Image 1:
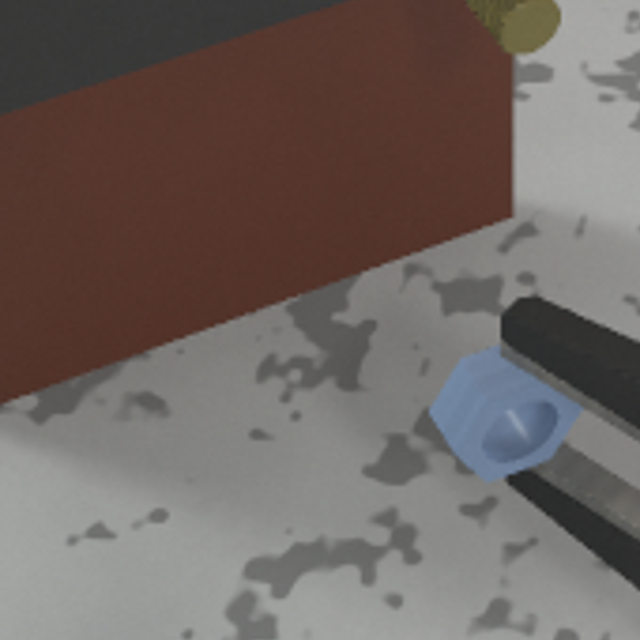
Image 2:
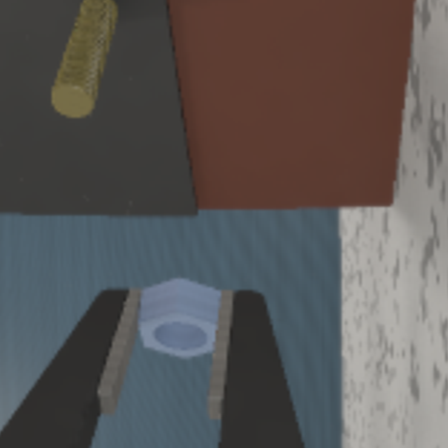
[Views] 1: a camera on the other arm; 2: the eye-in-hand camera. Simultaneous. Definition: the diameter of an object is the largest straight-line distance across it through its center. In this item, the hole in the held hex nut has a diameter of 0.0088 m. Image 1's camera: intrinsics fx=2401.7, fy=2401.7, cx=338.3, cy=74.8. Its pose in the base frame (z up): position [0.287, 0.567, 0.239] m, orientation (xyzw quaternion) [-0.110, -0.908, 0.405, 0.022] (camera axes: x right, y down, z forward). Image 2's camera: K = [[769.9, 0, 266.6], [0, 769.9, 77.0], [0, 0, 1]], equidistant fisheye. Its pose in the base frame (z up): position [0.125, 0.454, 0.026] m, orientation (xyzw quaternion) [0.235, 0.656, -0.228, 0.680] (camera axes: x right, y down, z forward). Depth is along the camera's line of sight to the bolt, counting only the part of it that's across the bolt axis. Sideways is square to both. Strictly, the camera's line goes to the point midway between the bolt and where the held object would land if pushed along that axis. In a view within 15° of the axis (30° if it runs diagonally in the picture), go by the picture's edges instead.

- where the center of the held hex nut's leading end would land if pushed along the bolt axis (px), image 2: [195, 177]
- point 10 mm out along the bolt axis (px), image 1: [574, 83]
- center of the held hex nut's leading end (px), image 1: [490, 386]
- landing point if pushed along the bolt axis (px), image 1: [377, 215]
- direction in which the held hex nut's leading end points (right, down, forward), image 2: [0.01, -0.64, 0.76]

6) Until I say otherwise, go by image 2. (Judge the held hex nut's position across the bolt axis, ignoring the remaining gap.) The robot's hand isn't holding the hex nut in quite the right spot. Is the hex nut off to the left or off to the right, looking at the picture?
It's off to the right.

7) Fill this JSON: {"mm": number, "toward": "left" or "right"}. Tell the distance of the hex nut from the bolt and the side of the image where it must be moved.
{"mm": 24.8, "toward": "left"}
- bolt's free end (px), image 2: [71, 102]
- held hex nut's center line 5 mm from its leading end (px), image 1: [512, 419]
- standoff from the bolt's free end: 28.2 mm
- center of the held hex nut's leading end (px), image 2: [183, 301]
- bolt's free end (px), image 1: [531, 28]
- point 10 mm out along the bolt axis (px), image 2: [60, 142]

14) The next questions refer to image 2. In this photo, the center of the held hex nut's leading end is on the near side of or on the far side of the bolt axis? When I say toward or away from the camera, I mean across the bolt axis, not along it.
far side

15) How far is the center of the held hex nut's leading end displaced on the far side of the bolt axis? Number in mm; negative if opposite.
13.1
